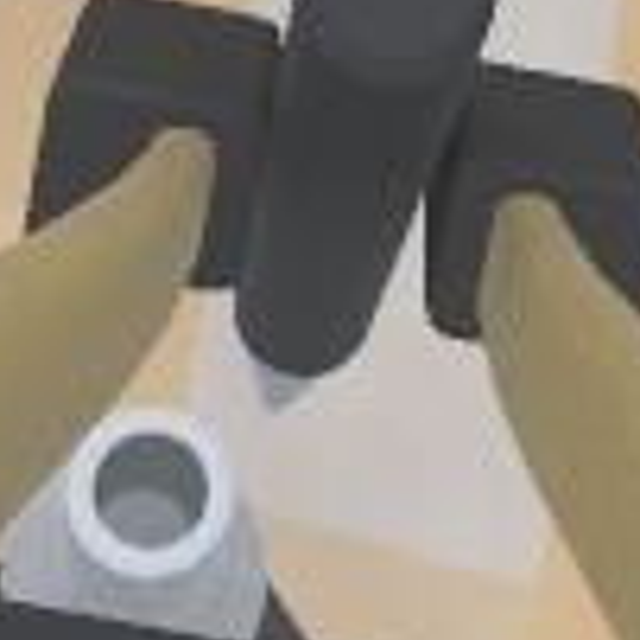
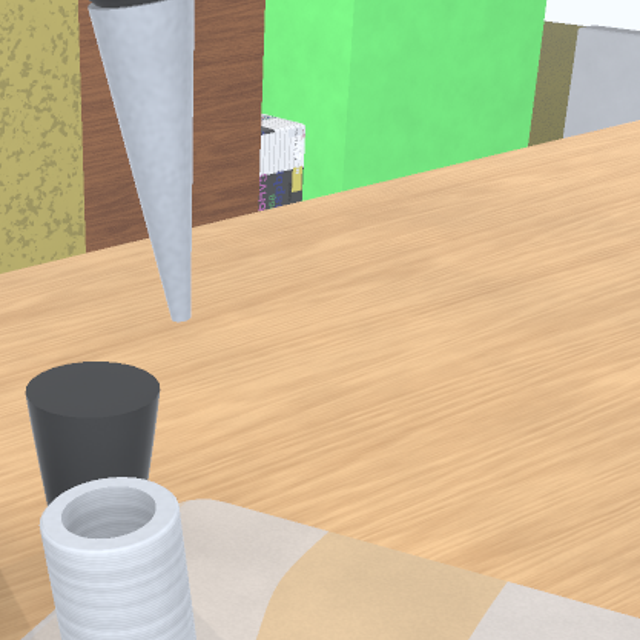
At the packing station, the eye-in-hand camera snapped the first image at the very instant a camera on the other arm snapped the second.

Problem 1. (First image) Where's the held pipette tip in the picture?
x=275, y=401
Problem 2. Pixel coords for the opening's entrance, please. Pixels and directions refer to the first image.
x=150, y=490
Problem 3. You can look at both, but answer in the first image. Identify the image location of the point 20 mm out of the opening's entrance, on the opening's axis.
x=158, y=445
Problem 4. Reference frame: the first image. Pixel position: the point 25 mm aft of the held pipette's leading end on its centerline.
x=297, y=324
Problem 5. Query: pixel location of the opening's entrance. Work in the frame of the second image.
x=108, y=511
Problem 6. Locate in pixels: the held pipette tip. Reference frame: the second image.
x=181, y=318
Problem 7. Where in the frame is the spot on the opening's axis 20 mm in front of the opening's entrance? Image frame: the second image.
x=79, y=333
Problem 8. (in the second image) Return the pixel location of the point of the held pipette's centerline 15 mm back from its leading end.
x=161, y=161
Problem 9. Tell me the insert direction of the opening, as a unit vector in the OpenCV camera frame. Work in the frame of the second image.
[0.17, 0.87, 0.46]
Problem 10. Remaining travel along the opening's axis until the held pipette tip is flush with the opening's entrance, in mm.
20.1 mm
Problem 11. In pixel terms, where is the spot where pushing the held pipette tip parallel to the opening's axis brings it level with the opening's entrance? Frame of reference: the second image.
x=203, y=500
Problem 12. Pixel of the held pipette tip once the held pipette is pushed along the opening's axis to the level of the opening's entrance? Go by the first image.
x=257, y=449
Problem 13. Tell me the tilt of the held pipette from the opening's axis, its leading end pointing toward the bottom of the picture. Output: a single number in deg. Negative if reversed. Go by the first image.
1
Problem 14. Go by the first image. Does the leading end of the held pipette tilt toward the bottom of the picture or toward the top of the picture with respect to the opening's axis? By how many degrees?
1° down
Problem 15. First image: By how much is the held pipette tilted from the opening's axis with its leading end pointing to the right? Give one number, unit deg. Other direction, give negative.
1
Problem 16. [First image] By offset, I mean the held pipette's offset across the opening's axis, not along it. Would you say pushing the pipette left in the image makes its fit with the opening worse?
No
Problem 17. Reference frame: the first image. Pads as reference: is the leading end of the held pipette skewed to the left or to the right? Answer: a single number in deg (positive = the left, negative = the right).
-1
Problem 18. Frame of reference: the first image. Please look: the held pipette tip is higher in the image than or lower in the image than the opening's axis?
Higher
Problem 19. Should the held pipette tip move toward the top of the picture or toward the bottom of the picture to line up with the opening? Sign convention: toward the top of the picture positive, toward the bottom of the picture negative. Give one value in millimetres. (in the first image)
-3.5
